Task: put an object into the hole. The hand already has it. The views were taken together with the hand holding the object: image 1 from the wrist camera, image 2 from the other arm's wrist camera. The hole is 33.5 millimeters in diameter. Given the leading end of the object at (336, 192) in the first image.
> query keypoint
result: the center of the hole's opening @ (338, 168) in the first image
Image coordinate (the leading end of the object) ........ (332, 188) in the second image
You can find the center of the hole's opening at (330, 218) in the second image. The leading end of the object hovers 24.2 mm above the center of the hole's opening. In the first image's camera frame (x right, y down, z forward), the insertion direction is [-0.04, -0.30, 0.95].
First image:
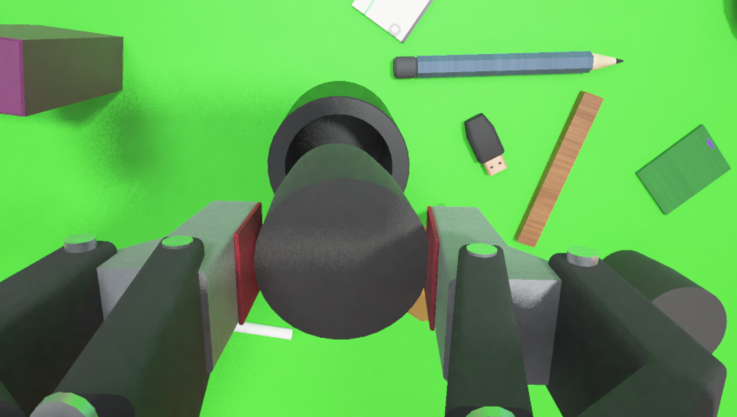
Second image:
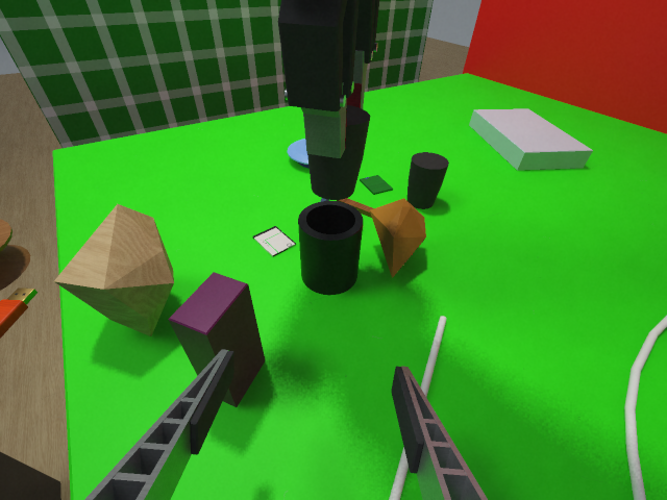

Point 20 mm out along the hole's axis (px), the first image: (338, 184)
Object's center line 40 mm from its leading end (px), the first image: (342, 251)
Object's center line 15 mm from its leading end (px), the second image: (334, 166)
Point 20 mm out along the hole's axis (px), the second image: (331, 193)
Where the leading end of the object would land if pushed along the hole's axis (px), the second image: (332, 219)
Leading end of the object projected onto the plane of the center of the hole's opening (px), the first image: (337, 171)

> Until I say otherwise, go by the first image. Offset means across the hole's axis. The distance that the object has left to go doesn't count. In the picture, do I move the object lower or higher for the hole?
Move it higher in the picture.

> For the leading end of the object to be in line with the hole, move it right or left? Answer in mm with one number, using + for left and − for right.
-0.4

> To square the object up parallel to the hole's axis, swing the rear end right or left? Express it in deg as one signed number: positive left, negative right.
+2.2

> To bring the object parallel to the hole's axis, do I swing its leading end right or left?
Right

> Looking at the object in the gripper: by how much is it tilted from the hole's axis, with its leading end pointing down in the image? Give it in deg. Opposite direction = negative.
-1.9

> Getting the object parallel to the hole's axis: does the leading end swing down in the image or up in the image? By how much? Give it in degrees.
Down, 1.9°
